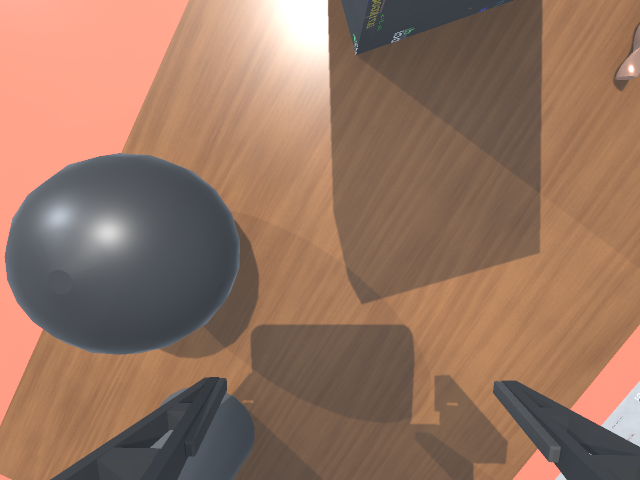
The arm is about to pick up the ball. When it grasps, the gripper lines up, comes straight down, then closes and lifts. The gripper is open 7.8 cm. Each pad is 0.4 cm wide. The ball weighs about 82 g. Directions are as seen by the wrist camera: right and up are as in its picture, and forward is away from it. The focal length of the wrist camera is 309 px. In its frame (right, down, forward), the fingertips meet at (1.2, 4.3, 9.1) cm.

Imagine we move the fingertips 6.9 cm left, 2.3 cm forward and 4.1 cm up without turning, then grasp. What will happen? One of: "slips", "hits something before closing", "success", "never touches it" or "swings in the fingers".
success
